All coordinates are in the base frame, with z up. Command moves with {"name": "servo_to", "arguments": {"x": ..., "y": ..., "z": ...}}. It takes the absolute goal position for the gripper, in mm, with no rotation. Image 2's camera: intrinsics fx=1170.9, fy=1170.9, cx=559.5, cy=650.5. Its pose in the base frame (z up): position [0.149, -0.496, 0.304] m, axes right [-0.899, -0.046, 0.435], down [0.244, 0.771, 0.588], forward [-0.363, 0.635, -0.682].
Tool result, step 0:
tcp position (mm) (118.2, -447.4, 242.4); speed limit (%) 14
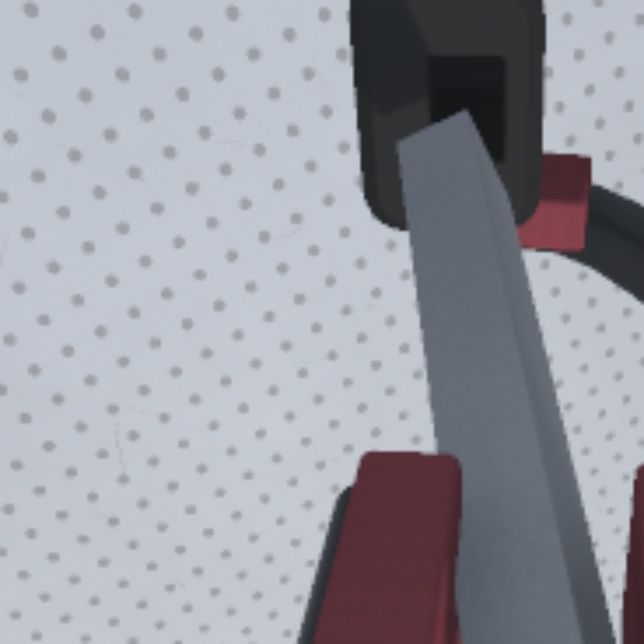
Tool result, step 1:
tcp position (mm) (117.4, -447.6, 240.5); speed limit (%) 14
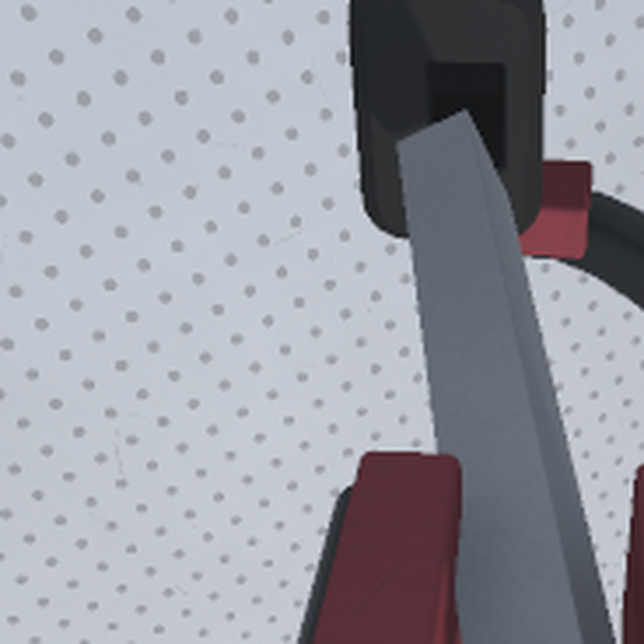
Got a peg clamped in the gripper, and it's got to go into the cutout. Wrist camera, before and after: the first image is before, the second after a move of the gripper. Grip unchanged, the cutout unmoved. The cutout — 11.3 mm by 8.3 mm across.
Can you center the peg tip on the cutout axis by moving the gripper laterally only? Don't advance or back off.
{"name": "servo_to", "arguments": {"x": 116.2, "y": -449.2, "z": 241.1}}

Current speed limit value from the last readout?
14%
